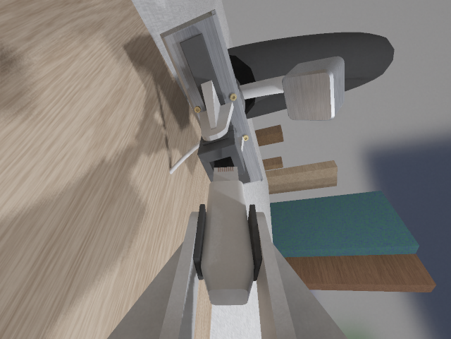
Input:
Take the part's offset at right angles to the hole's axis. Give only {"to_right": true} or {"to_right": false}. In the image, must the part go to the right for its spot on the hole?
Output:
{"to_right": false}
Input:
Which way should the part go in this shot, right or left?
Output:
It should go left.
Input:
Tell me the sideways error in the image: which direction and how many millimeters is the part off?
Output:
Right, 2.1 mm
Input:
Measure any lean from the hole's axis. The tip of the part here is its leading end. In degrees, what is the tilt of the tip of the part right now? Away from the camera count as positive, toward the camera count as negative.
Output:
+2.1°
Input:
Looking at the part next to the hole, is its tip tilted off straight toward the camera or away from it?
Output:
Its tip is tilted off away from the camera.
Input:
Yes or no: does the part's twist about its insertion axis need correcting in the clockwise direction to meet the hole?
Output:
No
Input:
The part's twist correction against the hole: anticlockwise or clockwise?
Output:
The twist correction is anticlockwise.
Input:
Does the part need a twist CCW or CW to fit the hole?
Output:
It needs a 14.9° twist CCW.
